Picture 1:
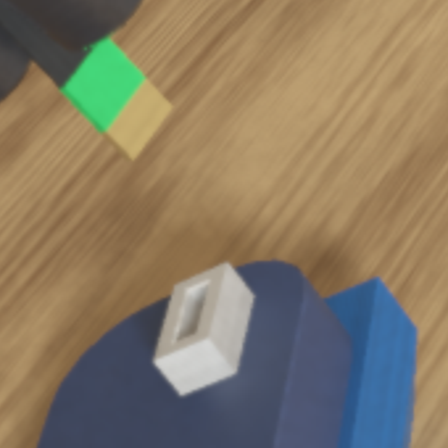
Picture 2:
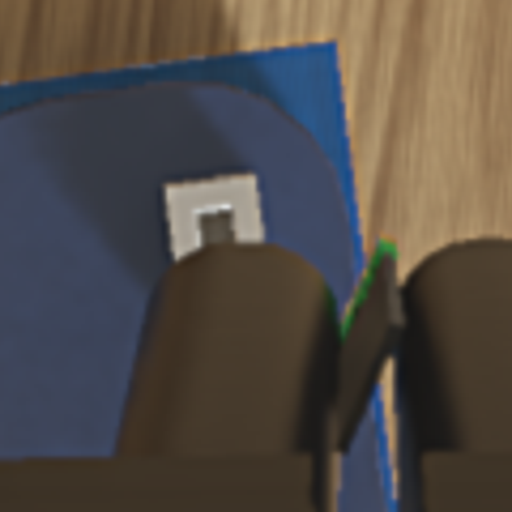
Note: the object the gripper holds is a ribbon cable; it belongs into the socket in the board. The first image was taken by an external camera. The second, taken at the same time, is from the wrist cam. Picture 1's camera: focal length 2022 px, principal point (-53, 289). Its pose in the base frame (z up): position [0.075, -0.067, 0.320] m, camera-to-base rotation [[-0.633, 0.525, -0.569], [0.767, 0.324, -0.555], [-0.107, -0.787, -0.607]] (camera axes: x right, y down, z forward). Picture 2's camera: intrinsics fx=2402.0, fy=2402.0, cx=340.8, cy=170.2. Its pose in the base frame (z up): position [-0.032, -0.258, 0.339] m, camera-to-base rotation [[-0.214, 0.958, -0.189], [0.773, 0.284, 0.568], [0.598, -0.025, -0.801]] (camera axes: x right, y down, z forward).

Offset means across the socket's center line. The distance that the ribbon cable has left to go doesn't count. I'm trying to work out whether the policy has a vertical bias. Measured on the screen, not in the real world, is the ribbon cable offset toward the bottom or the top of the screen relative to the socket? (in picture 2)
Top

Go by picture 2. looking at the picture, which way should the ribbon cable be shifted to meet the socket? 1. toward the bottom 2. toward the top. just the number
1

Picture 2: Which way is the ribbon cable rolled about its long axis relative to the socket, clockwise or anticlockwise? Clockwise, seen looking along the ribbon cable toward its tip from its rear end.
clockwise

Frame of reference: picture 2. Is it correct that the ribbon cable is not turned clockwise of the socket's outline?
No

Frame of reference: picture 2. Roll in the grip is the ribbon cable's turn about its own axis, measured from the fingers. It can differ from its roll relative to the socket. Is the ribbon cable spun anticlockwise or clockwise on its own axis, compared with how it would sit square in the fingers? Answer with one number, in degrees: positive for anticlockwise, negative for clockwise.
-24

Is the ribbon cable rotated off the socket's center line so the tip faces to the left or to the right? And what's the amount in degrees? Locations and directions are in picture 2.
5° right

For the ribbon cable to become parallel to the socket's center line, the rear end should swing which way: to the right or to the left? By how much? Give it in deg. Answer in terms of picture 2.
5° right

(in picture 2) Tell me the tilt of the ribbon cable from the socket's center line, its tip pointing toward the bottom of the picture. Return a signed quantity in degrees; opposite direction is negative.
-1

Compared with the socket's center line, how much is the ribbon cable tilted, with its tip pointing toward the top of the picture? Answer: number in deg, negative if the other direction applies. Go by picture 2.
1

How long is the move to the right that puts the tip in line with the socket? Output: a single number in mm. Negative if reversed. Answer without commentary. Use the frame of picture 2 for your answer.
-9
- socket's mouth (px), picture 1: (190, 310)
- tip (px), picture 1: (150, 134)
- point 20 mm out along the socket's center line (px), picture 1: (77, 168)
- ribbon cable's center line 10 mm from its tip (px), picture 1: (82, 61)
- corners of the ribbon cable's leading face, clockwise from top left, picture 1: (166, 108), (173, 107), (133, 160), (126, 161)
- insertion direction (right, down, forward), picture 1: [0.61, 0.70, 0.37]
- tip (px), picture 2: (366, 283)
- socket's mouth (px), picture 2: (221, 266)
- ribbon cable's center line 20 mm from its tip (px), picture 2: (367, 327)
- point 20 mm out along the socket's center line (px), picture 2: (230, 295)
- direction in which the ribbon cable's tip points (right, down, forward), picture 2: [0.01, -0.08, 1.00]
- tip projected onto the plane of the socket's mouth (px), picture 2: (342, 256)
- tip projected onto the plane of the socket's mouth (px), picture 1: (264, 281)
